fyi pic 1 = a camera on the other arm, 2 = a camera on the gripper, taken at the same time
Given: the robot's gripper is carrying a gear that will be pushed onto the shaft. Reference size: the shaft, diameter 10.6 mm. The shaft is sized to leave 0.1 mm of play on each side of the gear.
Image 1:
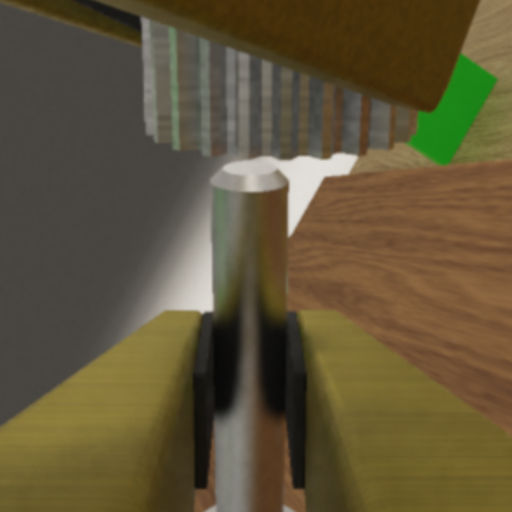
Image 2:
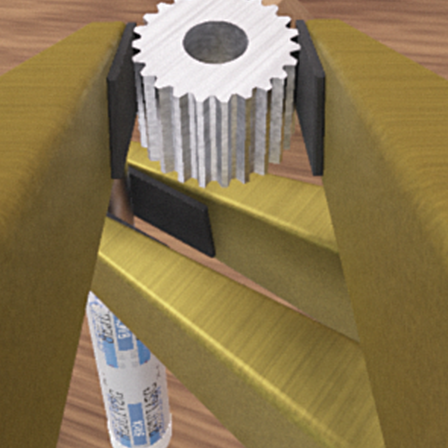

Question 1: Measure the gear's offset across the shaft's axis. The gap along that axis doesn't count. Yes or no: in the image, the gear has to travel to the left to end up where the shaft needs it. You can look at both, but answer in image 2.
Yes
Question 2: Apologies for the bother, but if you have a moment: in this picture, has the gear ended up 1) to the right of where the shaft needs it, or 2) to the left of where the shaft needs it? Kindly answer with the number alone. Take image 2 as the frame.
1
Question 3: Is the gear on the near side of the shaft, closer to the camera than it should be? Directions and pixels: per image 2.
Yes
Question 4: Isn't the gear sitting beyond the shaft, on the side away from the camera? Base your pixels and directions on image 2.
No
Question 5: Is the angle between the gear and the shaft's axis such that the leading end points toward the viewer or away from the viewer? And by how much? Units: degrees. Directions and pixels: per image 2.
0°
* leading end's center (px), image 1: (280, 127)
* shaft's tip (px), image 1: (249, 168)
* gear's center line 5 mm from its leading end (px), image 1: (281, 76)
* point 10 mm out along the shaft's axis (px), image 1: (249, 91)
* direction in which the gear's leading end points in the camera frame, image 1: [0.00, 0.91, 0.42]
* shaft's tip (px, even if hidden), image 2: (94, 112)
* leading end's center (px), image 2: (216, 126)
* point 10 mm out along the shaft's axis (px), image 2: (89, 75)
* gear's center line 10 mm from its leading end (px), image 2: (216, 86)
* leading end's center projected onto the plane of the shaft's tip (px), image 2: (217, 169)
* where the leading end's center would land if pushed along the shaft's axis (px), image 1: (279, 237)
